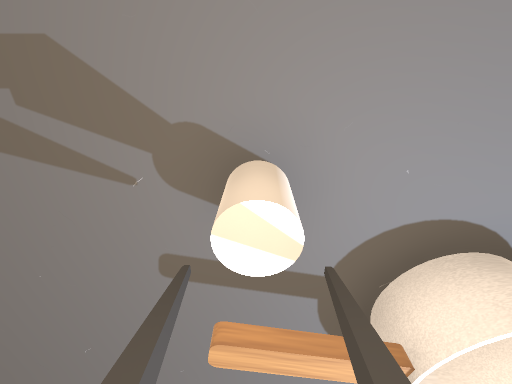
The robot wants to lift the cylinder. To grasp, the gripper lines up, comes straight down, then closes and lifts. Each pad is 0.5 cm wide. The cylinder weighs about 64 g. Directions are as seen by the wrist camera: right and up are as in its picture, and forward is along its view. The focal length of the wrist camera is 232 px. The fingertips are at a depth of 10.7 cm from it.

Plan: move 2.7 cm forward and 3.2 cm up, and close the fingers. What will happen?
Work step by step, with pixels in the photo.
Open fingertips: (203, 198) and (311, 199)
Their height above the table: 1.7 cm
Way in: clear.
The fingers overlap it by 3.6 cm from their tips.
Width at the pads: 4.1 cm
Once gripped, the pads press on it head-on.
Weight: about 64 g
Center of mass: (257, 211), 0.3 cm horizontally from the middle of where it's gripped
The pads can hold that.
Answer: It's held firmly, and lifts cleanly.

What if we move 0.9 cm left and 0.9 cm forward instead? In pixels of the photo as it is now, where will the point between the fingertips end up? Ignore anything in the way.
(240, 262)

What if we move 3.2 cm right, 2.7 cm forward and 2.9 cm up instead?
(312, 203)
